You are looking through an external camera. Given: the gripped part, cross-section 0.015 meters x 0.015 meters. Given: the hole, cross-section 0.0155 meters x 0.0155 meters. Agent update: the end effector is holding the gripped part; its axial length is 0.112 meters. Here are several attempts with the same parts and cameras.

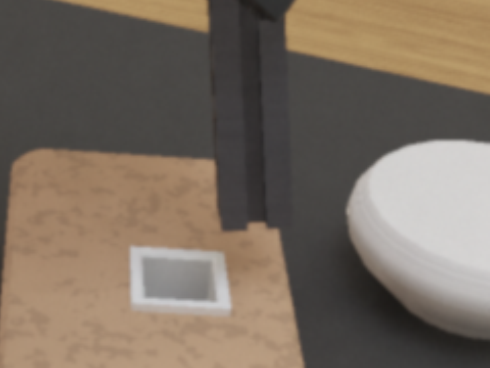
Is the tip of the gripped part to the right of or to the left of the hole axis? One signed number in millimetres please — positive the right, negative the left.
14
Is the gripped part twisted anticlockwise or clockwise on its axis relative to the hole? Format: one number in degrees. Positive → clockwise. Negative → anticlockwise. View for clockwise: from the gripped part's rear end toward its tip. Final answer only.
1
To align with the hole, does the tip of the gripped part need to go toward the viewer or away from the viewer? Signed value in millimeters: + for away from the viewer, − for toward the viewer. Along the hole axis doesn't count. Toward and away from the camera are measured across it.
-6
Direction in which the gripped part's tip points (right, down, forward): [0.05, 0.97, 0.23]

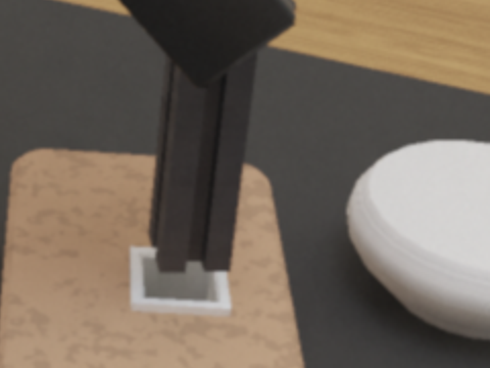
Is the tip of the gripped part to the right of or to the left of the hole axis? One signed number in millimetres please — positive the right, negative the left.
1
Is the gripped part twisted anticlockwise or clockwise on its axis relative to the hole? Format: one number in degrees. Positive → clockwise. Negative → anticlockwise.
-7
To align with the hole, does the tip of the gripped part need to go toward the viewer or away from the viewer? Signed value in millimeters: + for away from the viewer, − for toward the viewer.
2
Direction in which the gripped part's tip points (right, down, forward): [-0.09, 0.91, 0.40]
